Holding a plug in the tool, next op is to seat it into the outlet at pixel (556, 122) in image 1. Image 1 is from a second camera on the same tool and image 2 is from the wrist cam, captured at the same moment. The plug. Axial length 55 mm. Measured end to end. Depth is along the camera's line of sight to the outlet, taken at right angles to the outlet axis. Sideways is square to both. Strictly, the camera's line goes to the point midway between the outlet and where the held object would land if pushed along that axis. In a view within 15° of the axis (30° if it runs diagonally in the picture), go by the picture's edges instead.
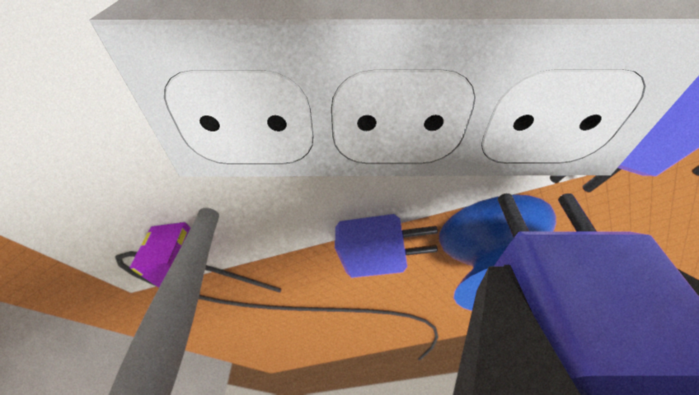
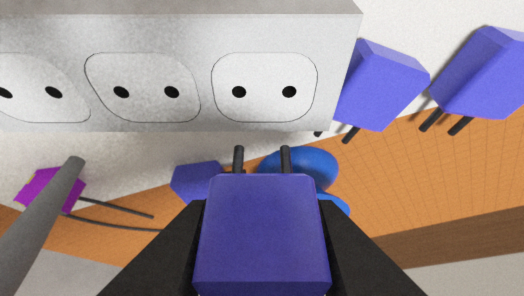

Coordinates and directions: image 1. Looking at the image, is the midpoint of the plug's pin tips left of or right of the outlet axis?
left
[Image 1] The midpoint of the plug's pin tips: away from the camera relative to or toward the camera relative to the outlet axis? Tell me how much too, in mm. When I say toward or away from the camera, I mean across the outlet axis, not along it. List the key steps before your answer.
Image 1: tip at (534,196), outlet at (556,122)
Image 2: tip at (262,147), outlet at (264,92)
Let g be the gap along the axis, d the offset away from image 1's camera, and s the offset to the right in image 1
s ≈ -15.0 mm
In image 1 it looks 15.9 mm out along the axis: 0.73 g + 0.68 d + 0.07 s = 15.9
In image 2 it looks -1.3 mm across the axis (right is positive): 0.67 d + 0.74 s = -1.3
Solving: g = 9.6 mm, d = 14.6 mm
=> away, 14.6 mm
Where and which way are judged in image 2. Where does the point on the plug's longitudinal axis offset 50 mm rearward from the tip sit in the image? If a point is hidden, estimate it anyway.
(262,282)
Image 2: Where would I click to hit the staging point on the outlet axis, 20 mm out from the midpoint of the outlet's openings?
(264,128)
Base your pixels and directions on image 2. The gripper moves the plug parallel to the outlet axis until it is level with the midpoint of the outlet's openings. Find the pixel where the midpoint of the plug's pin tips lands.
(261,131)
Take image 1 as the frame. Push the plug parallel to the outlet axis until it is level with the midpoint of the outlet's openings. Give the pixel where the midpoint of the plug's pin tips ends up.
(523,175)
